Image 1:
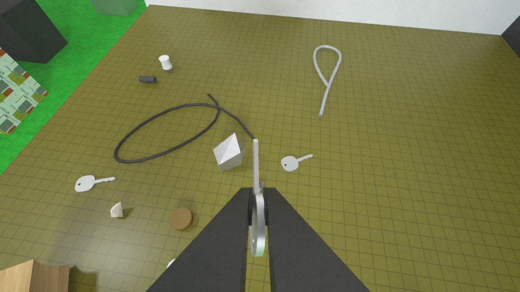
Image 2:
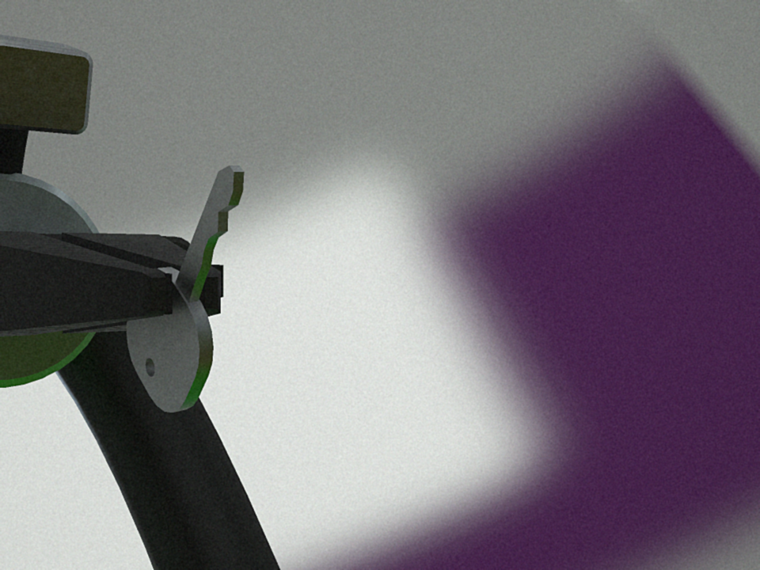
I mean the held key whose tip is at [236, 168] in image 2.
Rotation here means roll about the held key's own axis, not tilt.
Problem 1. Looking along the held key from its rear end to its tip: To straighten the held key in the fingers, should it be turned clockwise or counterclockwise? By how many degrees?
counterclockwise, 8 deg
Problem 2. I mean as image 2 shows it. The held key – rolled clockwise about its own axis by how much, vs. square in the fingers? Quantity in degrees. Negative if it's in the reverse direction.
-8
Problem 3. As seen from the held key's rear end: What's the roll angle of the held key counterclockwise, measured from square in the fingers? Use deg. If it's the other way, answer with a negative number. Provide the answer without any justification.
-8
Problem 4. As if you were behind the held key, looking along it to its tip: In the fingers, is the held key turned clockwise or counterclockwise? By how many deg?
clockwise, 8 deg
